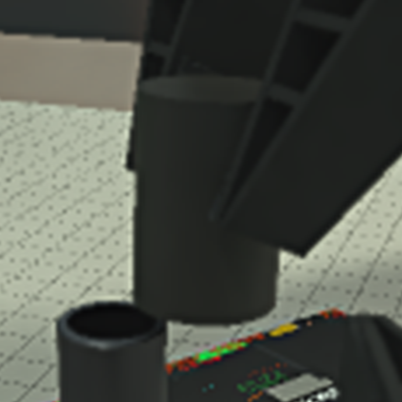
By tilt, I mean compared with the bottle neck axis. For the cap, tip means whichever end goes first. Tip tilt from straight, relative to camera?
2.7° toward the camera.
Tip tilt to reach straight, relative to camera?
2.7° away from the camera.
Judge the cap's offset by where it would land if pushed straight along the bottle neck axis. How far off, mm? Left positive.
-13.6 mm
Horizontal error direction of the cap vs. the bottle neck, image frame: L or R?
R
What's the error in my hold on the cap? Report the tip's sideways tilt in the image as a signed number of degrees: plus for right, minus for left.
-1.7°
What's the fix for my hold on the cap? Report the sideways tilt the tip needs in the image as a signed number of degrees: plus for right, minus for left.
1.7°
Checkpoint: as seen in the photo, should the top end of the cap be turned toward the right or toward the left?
left
